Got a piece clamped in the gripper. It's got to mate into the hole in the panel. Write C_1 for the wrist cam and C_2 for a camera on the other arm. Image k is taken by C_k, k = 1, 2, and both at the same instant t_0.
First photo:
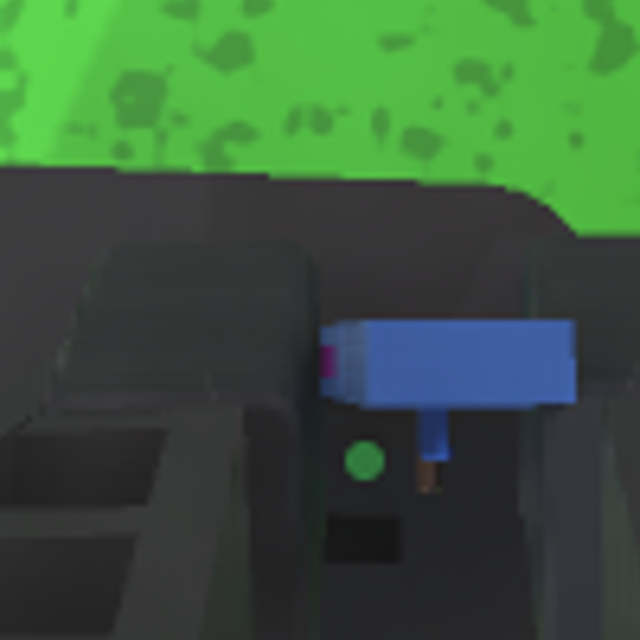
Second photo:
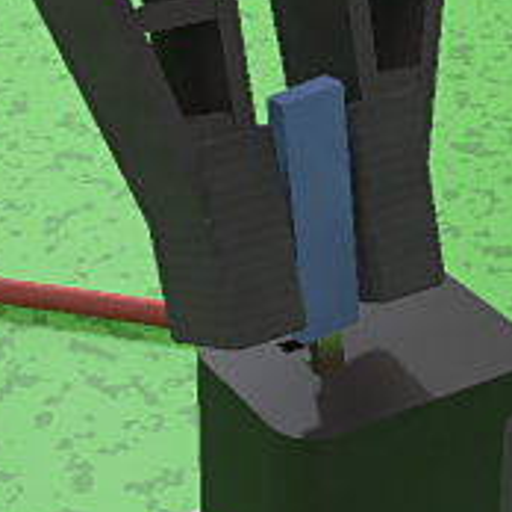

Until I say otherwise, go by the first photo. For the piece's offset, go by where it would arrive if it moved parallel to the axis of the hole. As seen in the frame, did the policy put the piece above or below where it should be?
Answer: Above
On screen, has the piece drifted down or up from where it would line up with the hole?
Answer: Up
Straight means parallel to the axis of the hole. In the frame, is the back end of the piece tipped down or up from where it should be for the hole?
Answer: down
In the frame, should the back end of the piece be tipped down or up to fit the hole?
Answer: up
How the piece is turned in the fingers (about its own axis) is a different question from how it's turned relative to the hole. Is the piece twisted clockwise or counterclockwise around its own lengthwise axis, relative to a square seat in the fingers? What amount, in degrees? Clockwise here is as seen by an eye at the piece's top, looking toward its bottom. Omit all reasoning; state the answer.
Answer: clockwise, 0.6 degrees
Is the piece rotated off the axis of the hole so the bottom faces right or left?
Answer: left
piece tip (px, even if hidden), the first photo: x=386, y=359
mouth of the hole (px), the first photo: x=361, y=538
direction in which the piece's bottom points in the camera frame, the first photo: [-0.11, -0.03, 0.99]
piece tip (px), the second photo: x=328, y=370
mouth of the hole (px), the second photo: x=294, y=344
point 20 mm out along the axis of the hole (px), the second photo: x=297, y=207
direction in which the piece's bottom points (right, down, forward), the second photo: [0.13, 0.79, 0.60]
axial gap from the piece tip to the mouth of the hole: 2 mm
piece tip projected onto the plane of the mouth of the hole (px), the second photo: x=327, y=382
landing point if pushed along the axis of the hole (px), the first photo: x=385, y=363
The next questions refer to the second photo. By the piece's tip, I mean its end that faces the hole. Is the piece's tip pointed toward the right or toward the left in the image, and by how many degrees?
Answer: Toward the right, 6.1°
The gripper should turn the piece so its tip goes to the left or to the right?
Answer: So the tip goes to the left.
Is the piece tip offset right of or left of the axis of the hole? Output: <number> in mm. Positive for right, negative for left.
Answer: +4
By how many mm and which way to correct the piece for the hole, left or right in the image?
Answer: 4 mm left
